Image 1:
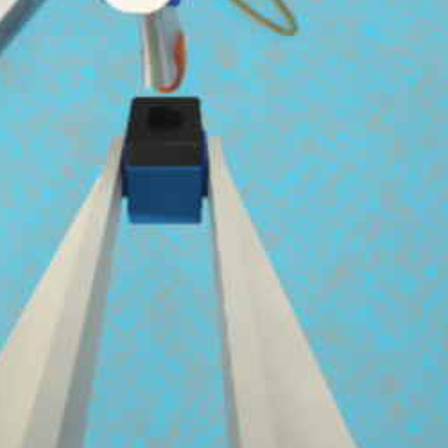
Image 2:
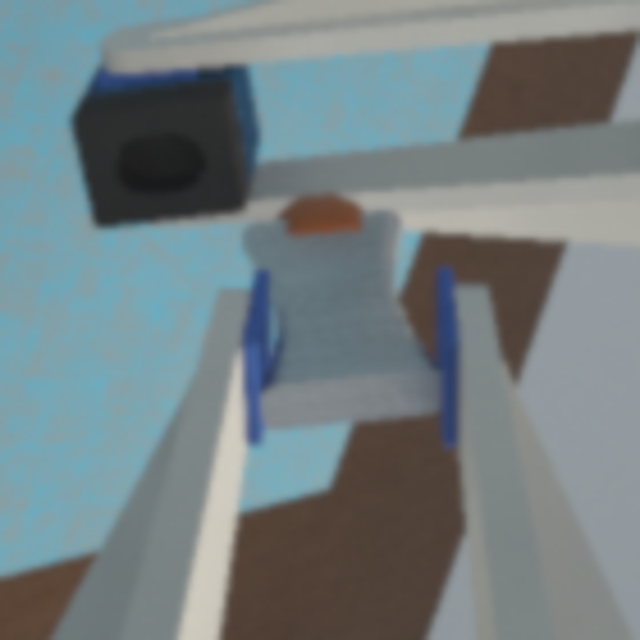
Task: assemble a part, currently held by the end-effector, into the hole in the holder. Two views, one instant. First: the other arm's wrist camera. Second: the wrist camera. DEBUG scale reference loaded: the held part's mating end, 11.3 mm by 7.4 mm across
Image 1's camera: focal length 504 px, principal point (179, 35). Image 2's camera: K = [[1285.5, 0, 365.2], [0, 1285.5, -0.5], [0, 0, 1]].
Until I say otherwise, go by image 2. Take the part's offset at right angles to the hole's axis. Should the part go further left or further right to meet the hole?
left
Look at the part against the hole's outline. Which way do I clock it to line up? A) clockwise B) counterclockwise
B
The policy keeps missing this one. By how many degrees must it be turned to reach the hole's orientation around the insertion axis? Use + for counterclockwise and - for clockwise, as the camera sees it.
7°
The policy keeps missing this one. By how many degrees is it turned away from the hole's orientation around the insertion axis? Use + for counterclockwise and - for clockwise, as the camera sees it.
-7°
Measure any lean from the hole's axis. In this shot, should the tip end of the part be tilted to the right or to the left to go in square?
It should be tilted to the right.
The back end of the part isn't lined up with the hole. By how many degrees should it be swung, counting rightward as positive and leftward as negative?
-10°
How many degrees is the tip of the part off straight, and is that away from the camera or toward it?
4°, toward the camera
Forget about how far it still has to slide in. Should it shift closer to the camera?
No
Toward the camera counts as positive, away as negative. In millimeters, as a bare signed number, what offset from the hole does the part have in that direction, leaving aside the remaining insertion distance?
10
